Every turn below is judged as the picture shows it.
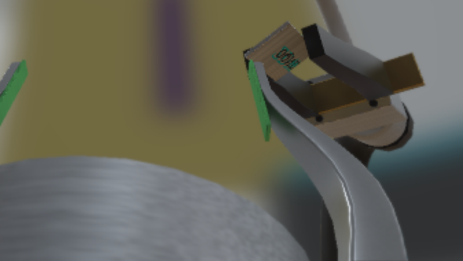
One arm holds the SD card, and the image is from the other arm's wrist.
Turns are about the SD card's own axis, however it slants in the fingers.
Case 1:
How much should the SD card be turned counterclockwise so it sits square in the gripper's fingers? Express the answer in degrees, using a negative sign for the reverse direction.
-20
